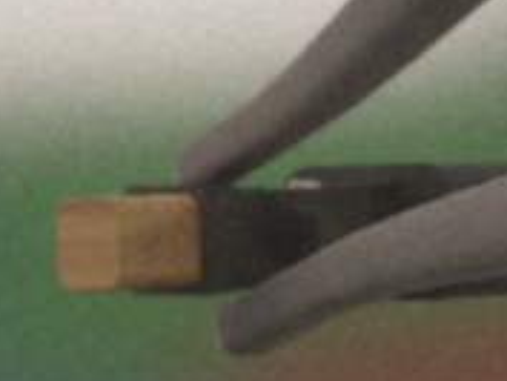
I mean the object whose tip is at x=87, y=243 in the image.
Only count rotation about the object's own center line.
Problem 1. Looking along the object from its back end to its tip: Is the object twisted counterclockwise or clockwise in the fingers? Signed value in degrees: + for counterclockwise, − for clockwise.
20
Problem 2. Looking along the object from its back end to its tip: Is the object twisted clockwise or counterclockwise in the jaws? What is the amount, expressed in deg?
Counterclockwise, 20°
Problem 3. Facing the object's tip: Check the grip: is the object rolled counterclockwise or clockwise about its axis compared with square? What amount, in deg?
Clockwise, 20°
